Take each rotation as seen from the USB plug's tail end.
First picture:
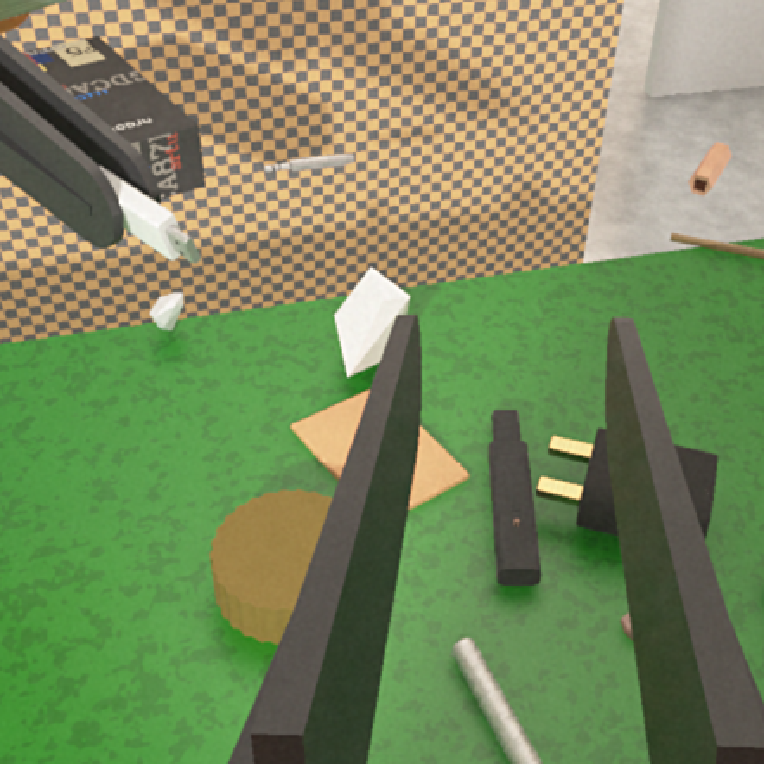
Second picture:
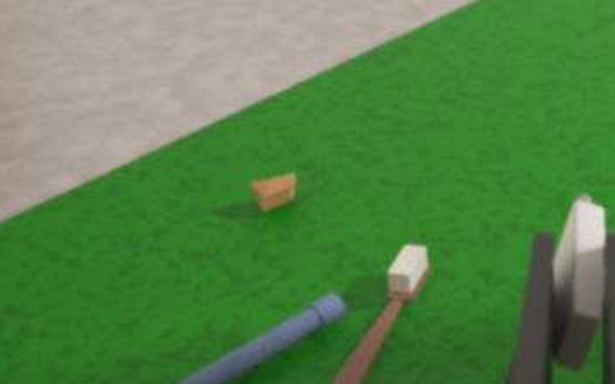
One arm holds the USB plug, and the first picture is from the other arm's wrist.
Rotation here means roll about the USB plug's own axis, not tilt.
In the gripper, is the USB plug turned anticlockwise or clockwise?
Clockwise
